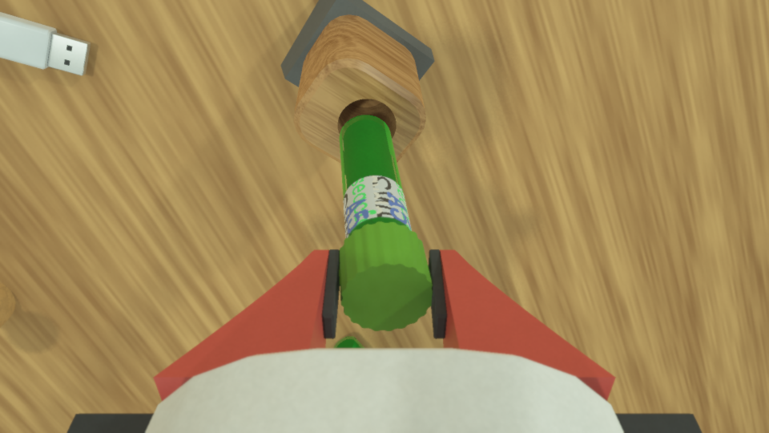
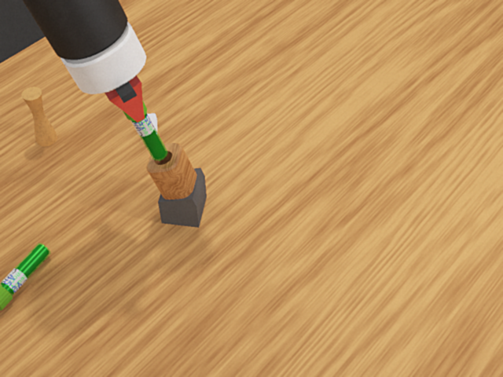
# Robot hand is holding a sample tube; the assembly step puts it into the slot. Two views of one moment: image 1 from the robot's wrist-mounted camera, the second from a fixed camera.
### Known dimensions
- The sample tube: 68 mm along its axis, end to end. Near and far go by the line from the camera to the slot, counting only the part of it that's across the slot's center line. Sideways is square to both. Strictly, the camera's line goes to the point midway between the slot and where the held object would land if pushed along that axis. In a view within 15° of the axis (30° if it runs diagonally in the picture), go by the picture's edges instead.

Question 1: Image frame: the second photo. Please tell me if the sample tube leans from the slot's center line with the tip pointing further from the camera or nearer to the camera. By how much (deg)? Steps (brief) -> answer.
Tip at (160, 155)
30 mm back along its center line: (147, 132)
If it were straight, that would be at (146, 131)
The difference has a component of 1.1 px nearer to the camera
At about 0.69 px/mm, that's 1.1 / 0.69 = 1.6 mm
Its tail end leans asin(1.6 / 30) = 3° that way, so its tip points further from the camera
Answer: further, 3°
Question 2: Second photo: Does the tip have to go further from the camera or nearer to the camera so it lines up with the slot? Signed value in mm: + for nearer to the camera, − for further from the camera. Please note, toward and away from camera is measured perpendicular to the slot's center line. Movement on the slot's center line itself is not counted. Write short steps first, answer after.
The second photo: tip at (160, 155), slot at (163, 157)
The first photo: tip at (364, 136), slot at (367, 125)
Let g be the gap along the axis, d the offset away from the second photo's camera, and s the offset to the right in the second photo
s ≈ -1.4 mm
In the second photo it looks 3.7 mm out along the axis: 0.78 g + 0.63 d = 3.7
In the first photo it looks -0.7 mm across the axis (right is positive): -1.0 d + 0.04 s = -0.7
Solving: g = 4.2 mm, d = 0.6 mm
Answer: +0.6
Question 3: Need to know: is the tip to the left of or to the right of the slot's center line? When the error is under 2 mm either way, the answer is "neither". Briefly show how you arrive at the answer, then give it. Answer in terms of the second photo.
Tip at (160, 155), slot at (163, 157)
Gap along the axis ≈ 4.2 mm
Pushed straight in, it lands at (161, 158)
Its miss has a component of 1.5 px to the left
Scale that way ≈ 1.11 px/mm
Offset = 1.5 / 1.11 = 1.4 mm
Answer: neither
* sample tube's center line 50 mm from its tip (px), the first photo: (379, 244)
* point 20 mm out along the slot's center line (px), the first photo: (368, 160)
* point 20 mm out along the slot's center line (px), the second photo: (154, 142)
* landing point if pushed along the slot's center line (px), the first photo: (364, 129)
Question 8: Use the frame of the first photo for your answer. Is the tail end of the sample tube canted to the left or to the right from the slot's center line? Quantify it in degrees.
right, 3°
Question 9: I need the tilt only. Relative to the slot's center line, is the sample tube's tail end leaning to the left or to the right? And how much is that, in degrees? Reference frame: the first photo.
right, 3°
